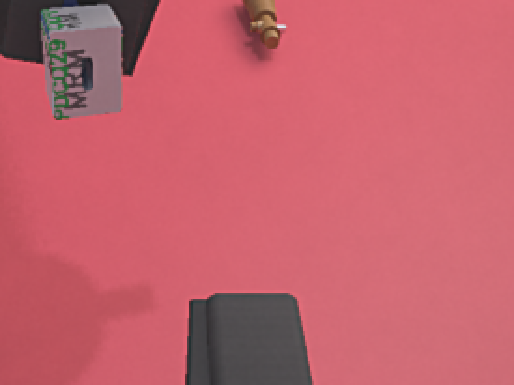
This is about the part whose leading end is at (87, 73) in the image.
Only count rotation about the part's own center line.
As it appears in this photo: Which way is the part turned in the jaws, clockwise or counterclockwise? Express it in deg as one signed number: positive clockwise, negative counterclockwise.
-16

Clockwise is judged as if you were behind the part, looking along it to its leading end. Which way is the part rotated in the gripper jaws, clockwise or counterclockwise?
Clockwise
